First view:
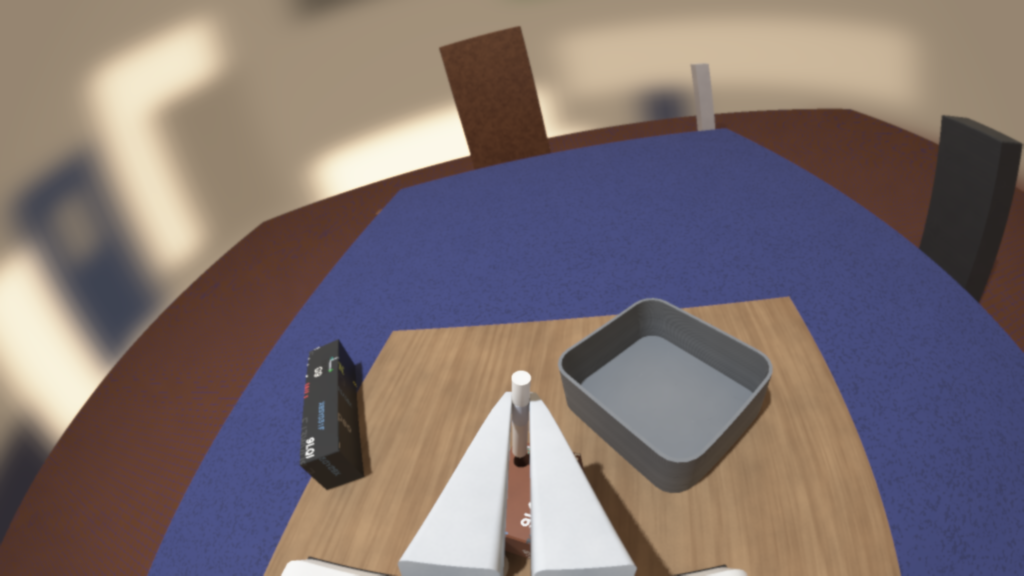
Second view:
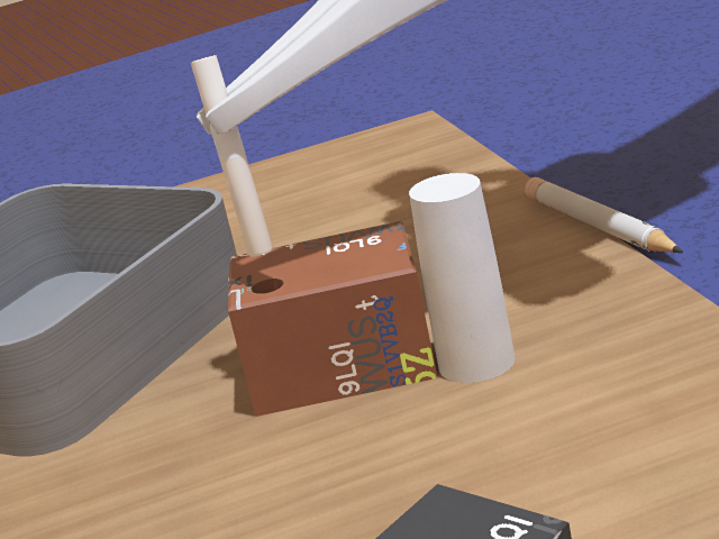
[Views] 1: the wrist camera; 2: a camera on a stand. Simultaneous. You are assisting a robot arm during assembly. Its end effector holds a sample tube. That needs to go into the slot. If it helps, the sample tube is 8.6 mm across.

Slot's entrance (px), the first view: [522, 459]
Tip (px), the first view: [519, 451]
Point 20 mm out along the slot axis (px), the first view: [514, 442]
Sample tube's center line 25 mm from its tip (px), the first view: [520, 428]
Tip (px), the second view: [261, 253]
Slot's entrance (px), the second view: [267, 286]
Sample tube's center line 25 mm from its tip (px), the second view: [239, 181]
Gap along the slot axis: 12 mm
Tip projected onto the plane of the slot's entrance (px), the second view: [268, 283]
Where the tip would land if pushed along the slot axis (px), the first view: [524, 461]
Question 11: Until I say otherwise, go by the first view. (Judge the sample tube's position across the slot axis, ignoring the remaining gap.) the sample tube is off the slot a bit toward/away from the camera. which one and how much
toward, 1 mm
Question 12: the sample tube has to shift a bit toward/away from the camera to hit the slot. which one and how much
away, 1 mm
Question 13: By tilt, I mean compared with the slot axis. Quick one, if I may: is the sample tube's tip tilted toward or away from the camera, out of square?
Away
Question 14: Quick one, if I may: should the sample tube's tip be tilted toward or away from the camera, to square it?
Toward
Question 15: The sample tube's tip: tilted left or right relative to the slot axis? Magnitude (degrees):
12 deg left
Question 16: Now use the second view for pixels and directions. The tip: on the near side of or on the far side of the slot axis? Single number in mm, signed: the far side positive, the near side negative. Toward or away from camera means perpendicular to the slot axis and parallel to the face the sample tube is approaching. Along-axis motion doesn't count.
2
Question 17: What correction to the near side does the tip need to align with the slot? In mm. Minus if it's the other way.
2
